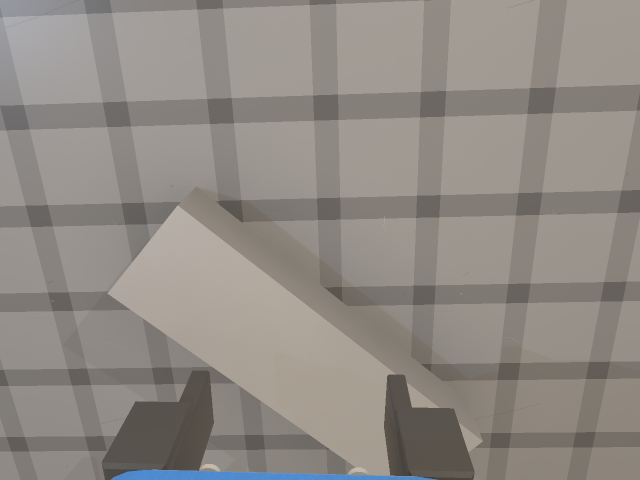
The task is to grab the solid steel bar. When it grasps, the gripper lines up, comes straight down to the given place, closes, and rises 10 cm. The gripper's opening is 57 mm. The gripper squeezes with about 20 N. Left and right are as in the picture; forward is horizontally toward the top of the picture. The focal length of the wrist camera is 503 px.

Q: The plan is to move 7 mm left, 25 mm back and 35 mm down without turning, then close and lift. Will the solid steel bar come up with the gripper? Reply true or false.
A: false

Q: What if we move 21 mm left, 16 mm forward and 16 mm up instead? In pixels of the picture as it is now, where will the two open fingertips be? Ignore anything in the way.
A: [122, 387] and [319, 392]

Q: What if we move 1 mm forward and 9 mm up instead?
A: [205, 413] and [388, 417]

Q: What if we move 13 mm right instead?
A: [250, 398] and [424, 402]
